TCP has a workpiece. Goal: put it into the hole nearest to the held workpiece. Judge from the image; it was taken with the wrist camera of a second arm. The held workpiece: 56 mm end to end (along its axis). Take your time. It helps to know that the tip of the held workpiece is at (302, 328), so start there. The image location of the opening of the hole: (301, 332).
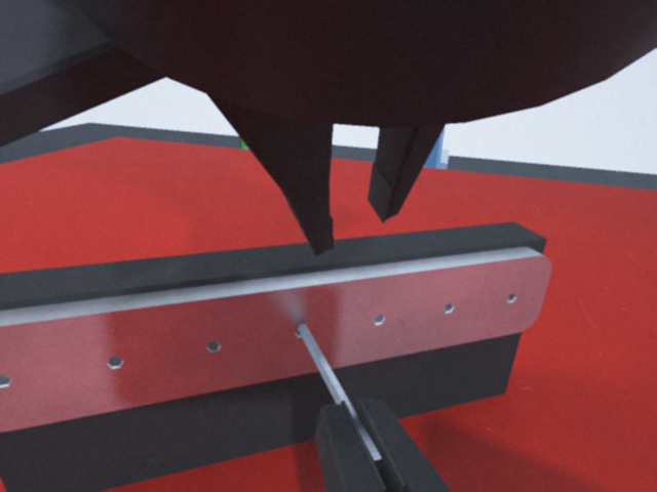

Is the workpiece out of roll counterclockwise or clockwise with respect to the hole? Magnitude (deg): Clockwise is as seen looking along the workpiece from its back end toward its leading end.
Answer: Can't tell exactly from this view: somewhere between 17° clockwise and 13° counterclockwise. A closer look or another angle would help.

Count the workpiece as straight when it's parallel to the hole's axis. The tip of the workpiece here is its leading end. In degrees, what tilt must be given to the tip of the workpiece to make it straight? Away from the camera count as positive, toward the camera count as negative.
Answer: -7°

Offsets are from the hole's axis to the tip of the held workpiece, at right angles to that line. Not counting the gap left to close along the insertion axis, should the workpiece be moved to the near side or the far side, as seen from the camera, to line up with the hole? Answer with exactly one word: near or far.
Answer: far

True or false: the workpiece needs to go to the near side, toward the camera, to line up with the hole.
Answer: False
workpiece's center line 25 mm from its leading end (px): (326, 373)
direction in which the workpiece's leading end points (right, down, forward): [-0.30, -0.28, 0.91]
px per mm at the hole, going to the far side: 2.5
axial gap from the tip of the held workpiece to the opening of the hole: 1 mm
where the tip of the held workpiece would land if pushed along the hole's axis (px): (301, 325)
